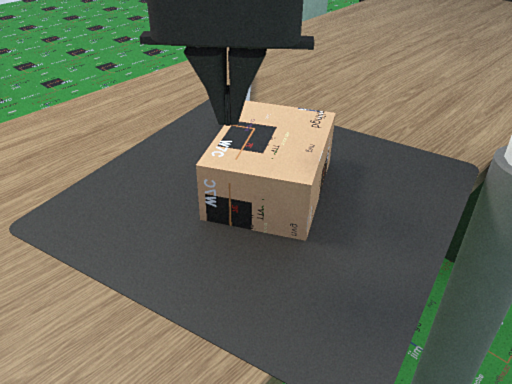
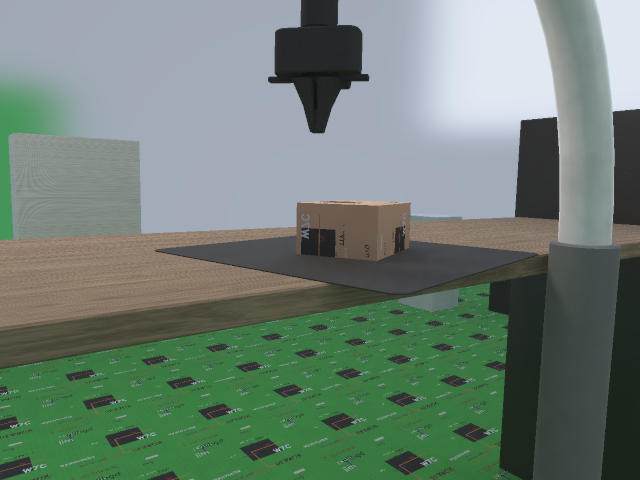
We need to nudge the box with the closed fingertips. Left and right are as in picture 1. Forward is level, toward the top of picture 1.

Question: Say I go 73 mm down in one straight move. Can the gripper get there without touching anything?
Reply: Yes
